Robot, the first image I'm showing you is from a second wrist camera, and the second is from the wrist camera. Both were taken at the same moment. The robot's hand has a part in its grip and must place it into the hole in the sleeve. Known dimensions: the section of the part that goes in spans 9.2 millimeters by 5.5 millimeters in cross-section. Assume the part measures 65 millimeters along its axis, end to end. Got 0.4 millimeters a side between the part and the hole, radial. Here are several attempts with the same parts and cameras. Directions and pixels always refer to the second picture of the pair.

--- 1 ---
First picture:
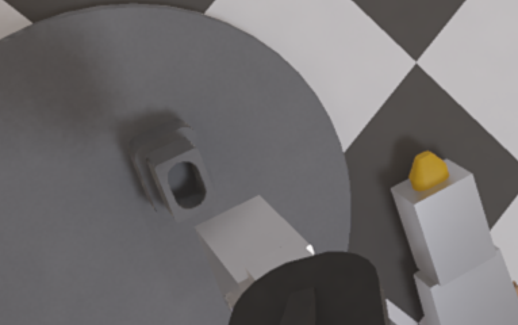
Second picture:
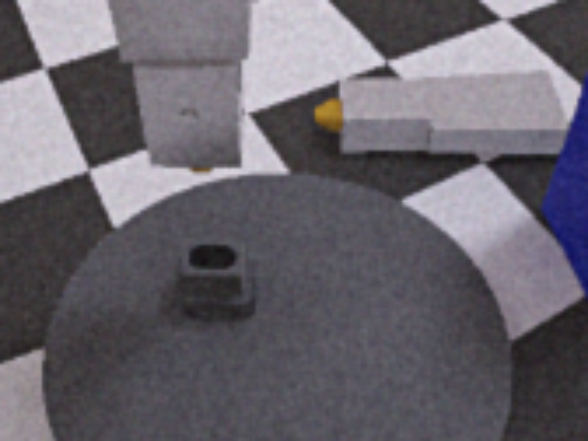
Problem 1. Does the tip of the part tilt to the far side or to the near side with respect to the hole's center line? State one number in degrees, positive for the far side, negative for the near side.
0
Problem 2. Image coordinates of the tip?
(201, 169)
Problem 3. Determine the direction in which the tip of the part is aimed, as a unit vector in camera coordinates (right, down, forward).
[0.00, 0.75, 0.66]

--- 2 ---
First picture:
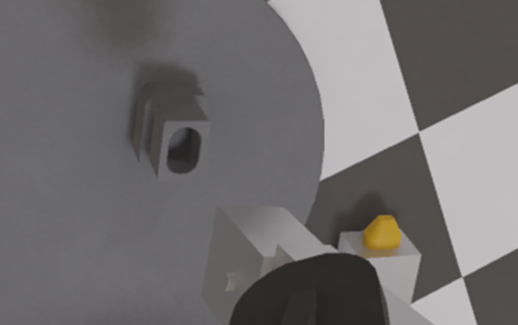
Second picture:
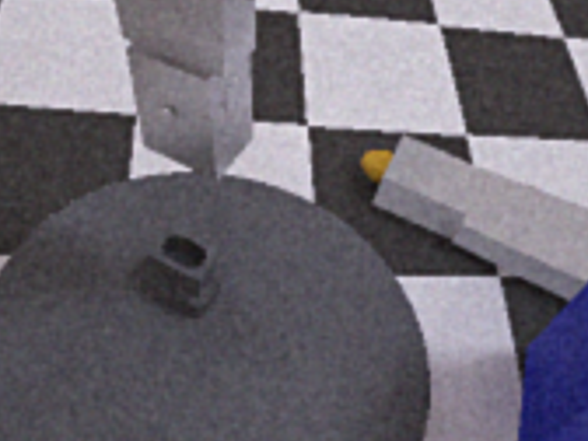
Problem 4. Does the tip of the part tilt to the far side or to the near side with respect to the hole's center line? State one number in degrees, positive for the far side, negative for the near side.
-5
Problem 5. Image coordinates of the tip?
(201, 169)
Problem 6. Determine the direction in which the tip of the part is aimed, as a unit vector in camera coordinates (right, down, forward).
[0.00, 0.75, 0.66]

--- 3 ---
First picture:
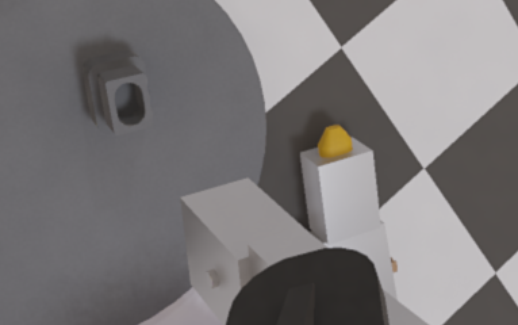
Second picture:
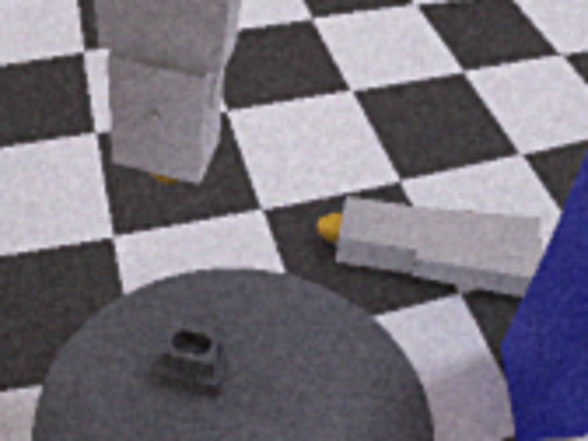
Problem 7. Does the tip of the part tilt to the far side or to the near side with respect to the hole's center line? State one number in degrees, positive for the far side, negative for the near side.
-2
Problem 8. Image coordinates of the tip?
(166, 178)
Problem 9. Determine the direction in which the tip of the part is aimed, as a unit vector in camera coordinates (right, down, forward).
[-0.11, 0.79, 0.60]

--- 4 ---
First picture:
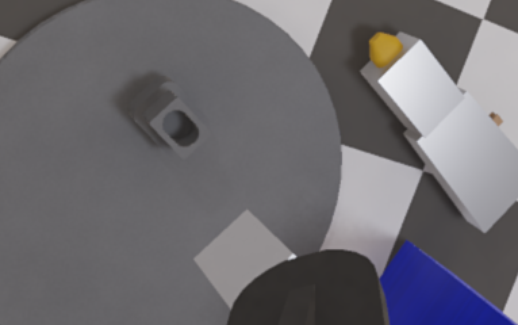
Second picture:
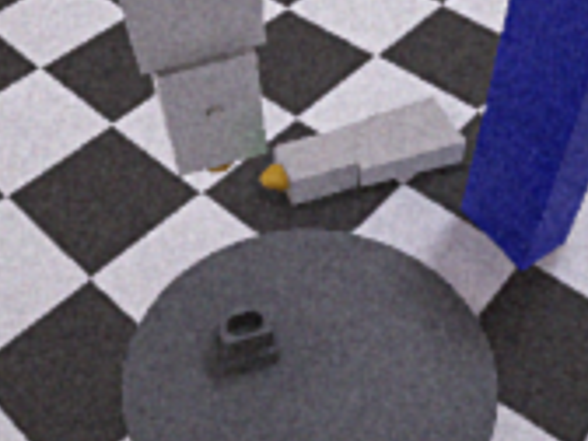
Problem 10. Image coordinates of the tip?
(220, 168)
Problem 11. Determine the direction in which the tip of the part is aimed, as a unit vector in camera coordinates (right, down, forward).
[0.06, 0.75, 0.66]

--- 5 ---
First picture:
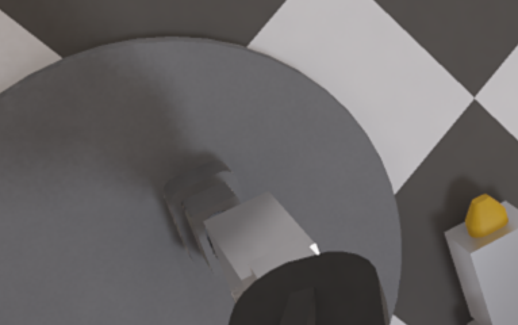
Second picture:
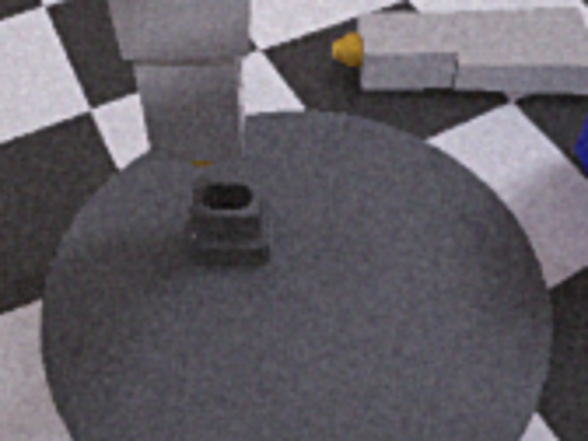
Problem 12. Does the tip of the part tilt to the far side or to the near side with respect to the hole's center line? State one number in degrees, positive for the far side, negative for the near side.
0
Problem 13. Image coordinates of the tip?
(202, 161)
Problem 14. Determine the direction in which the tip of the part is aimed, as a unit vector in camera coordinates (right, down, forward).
[0.00, 0.72, 0.69]
